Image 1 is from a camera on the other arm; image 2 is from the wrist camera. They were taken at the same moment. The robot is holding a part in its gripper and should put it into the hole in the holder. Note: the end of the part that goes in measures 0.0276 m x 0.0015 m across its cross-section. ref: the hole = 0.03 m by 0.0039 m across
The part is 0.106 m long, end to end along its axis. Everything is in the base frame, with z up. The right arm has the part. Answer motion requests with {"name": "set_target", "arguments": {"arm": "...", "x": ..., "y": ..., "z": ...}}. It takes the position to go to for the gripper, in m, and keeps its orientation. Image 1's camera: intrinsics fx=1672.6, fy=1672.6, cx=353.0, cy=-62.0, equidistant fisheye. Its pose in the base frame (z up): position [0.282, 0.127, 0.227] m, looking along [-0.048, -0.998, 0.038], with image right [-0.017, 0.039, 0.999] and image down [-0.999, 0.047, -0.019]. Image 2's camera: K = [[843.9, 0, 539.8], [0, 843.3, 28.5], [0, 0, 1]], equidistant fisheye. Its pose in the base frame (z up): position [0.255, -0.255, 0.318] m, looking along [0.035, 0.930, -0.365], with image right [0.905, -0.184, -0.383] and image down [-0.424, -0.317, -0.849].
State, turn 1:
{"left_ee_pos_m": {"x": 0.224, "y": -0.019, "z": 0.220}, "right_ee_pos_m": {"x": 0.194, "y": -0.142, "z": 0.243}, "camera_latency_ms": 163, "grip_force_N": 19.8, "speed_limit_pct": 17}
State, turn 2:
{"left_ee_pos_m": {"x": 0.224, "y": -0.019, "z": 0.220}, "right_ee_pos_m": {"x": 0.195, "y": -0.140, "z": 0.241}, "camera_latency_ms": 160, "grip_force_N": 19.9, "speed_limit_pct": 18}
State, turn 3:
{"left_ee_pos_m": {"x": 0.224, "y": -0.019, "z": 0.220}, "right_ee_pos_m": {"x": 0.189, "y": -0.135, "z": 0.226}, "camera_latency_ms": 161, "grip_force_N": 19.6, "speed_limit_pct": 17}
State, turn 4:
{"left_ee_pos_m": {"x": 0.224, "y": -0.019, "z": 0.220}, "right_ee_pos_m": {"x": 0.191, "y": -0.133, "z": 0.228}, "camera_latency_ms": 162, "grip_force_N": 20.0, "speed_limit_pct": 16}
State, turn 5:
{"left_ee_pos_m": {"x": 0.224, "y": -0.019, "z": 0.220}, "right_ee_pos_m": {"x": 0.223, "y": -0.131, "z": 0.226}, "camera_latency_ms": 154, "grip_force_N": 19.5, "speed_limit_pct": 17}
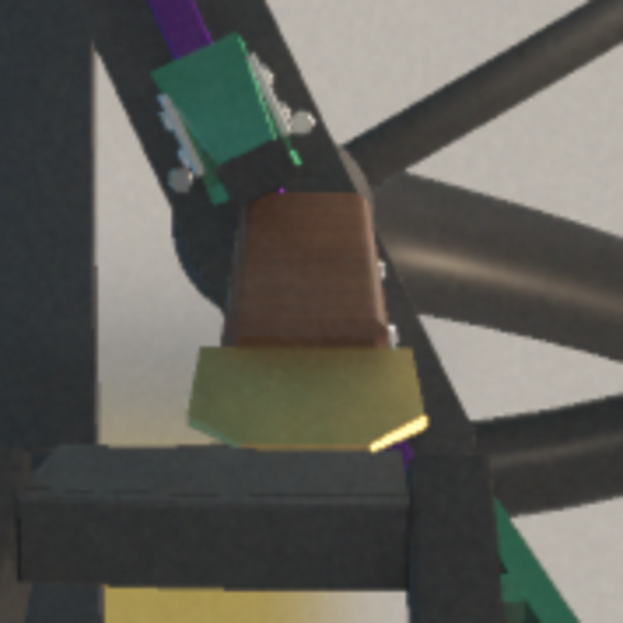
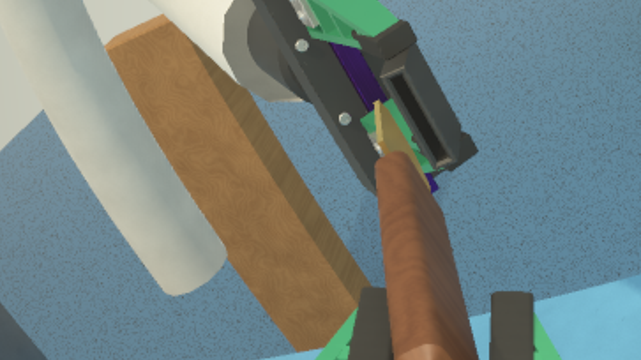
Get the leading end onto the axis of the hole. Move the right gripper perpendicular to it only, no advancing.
{"name": "set_target", "arguments": {"arm": "right", "x": 0.223, "y": -0.131, "z": 0.219}}

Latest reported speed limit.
17%
